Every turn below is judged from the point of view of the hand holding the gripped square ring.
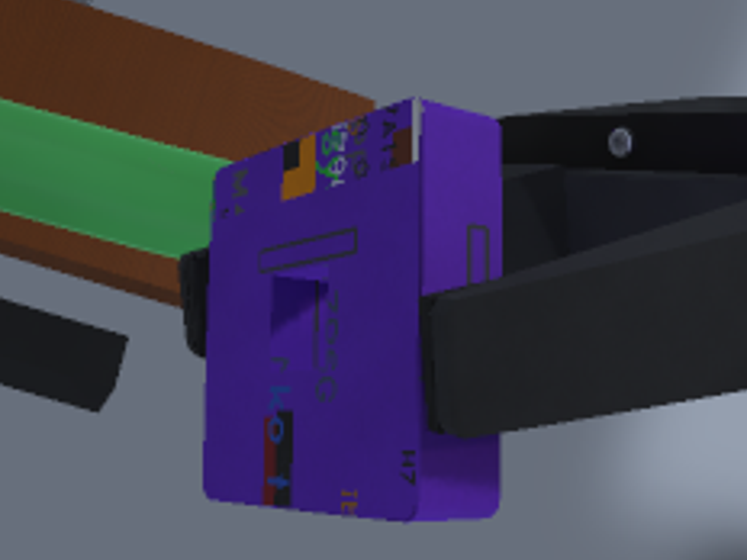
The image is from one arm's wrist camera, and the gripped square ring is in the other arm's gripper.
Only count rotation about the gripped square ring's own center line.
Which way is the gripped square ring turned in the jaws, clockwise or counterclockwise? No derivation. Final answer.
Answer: clockwise
